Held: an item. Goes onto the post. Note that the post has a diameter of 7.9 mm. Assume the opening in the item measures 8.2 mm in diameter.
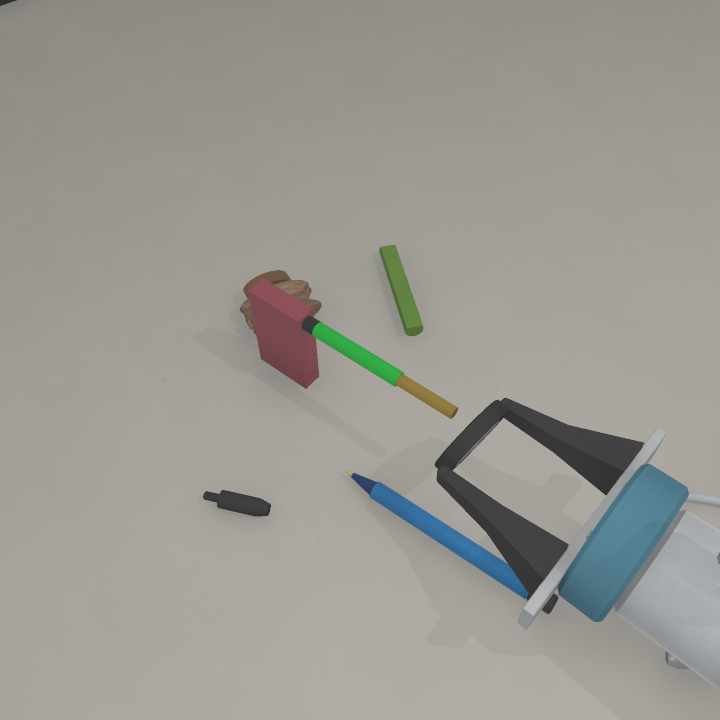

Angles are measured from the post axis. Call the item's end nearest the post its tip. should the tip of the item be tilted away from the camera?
yes
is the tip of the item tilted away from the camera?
no
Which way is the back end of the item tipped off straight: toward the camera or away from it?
The back end is tipped away from the camera.
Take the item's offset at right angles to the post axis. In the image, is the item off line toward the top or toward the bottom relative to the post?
Toward the bottom
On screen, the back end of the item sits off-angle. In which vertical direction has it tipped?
Down
